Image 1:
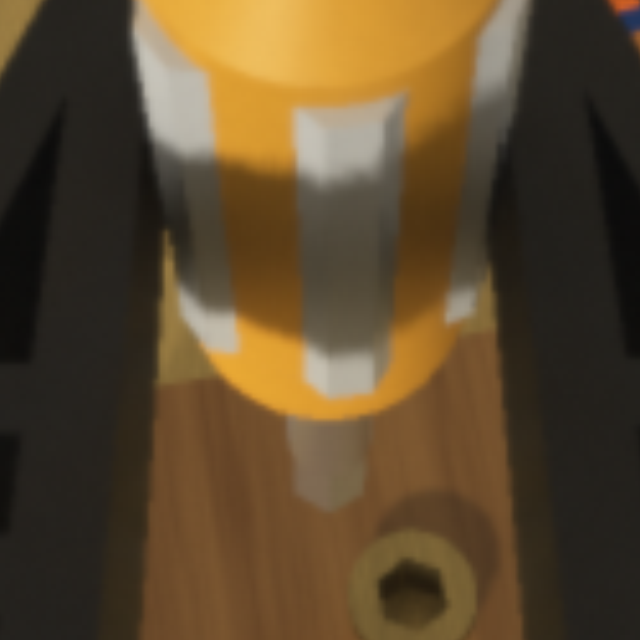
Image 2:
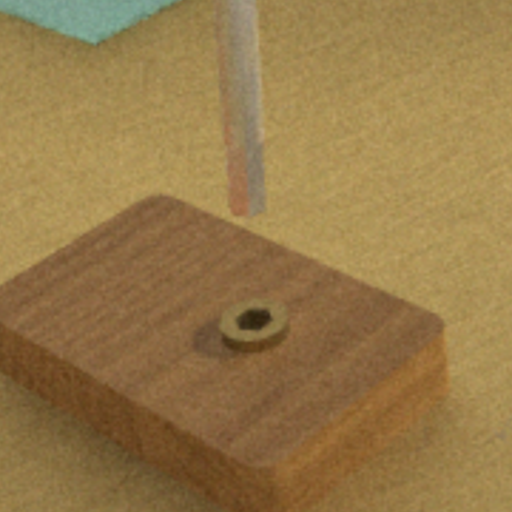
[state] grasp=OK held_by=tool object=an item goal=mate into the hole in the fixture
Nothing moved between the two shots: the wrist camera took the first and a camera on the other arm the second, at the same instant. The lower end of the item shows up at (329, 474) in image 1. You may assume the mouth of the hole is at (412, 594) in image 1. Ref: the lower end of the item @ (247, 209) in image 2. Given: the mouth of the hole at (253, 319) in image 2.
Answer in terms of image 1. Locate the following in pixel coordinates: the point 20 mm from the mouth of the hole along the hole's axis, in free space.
(414, 500)
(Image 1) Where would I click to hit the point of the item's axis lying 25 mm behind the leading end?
(328, 368)
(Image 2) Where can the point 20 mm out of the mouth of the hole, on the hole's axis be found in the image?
(233, 193)
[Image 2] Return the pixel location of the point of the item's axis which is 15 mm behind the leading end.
(240, 101)
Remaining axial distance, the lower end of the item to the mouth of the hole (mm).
20.7 mm
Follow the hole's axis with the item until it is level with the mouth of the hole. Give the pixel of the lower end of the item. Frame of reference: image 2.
(268, 342)
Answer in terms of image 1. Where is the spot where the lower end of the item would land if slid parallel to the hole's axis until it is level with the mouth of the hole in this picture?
(334, 573)
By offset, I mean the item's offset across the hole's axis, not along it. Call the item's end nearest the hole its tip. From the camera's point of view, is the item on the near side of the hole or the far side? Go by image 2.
The near side.
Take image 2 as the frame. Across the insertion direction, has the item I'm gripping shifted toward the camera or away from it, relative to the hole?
It has shifted toward the camera.
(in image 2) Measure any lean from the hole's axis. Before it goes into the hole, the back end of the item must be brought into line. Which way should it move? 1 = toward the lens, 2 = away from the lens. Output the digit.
1
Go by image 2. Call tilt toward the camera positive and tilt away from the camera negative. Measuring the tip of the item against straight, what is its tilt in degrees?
+4°
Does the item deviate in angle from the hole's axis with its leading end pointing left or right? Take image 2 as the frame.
left
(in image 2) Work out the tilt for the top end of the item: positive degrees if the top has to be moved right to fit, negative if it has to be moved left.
-5°
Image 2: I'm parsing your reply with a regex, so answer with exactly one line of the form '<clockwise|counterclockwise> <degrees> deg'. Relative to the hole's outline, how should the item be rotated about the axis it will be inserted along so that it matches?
counterclockwise 9 deg
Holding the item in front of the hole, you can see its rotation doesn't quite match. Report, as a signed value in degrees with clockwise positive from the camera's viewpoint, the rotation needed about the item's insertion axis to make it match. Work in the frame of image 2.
-9 degrees
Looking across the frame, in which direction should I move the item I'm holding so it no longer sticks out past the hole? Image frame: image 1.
To the right.
